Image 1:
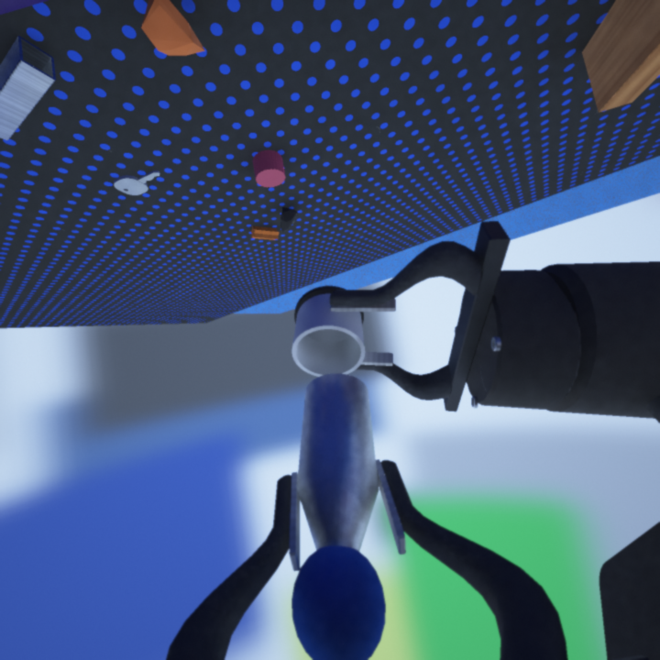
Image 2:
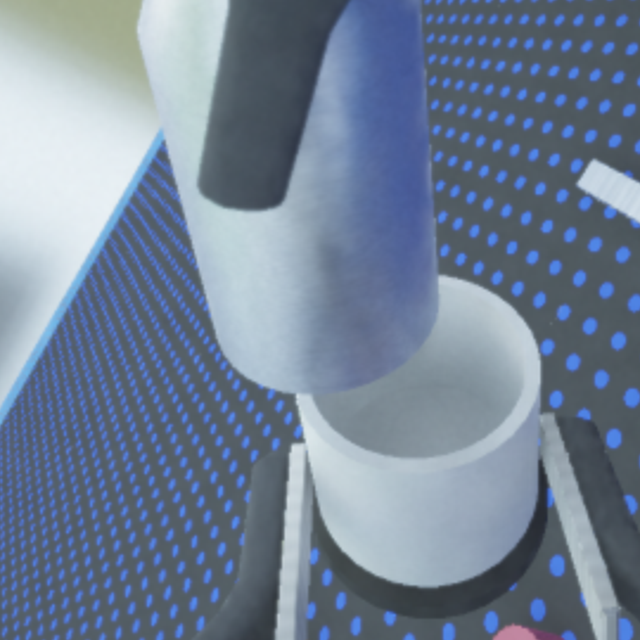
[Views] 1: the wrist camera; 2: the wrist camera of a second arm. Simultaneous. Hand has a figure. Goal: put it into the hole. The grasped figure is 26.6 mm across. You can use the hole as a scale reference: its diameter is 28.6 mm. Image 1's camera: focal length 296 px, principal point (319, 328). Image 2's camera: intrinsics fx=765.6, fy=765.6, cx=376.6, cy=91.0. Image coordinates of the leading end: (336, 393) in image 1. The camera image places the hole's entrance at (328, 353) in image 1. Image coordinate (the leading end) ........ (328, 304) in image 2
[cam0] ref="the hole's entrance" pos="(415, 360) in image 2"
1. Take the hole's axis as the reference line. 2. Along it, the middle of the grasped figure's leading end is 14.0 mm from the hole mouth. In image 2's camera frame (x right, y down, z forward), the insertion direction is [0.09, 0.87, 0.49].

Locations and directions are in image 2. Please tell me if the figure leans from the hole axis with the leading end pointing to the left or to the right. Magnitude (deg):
0°
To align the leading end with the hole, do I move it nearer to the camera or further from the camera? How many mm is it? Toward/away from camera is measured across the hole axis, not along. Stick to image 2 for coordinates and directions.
Further, 2.2 mm
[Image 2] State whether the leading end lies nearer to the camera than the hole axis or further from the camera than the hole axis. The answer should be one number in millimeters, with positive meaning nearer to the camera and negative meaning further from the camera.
+2.2
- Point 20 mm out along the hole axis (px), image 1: (327, 390)
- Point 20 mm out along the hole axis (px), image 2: (405, 242)
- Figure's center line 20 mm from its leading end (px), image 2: (306, 166)
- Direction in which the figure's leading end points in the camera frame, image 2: [0.09, 0.87, 0.48]
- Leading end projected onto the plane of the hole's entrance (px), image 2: (341, 384)
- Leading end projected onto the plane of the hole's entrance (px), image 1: (336, 368)
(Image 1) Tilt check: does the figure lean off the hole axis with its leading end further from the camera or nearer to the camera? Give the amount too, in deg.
0°
